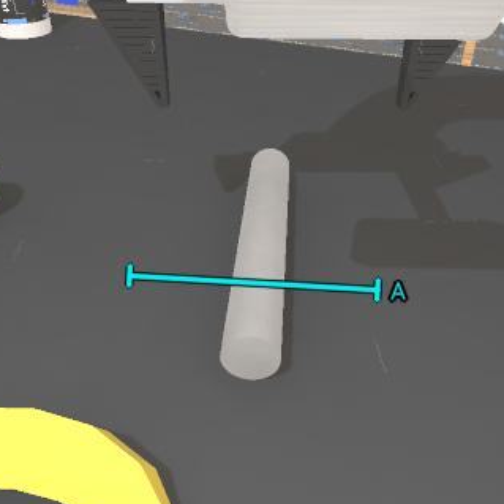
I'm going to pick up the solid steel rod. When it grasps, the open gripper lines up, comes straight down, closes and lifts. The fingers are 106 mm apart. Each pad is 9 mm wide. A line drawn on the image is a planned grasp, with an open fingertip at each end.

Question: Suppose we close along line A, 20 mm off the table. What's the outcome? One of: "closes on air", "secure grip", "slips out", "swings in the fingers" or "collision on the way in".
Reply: slips out
